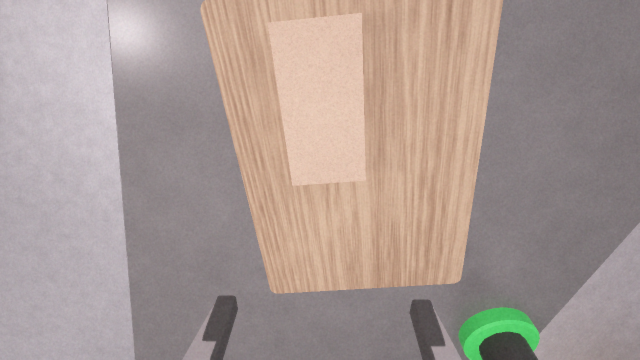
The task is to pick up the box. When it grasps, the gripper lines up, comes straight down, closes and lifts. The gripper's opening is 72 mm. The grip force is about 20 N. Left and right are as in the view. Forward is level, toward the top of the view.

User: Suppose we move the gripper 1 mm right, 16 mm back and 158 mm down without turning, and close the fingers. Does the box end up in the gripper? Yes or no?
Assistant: Yes

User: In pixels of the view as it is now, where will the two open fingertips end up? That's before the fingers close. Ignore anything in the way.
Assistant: (286, 170) and (367, 171)

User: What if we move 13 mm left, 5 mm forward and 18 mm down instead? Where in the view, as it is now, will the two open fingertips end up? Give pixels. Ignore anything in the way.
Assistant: (218, 261) and (374, 264)

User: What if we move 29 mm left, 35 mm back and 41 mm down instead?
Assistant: (213, 285) and (335, 287)

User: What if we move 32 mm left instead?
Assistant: (161, 301) and (332, 304)

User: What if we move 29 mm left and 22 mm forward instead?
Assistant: (154, 261) and (341, 264)

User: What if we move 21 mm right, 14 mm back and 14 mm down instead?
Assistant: (292, 299) and (443, 303)

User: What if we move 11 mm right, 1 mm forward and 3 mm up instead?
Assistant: (262, 307) and (441, 311)

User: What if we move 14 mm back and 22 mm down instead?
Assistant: (252, 285) and (395, 288)

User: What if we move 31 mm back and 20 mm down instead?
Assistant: (254, 312) and (392, 314)
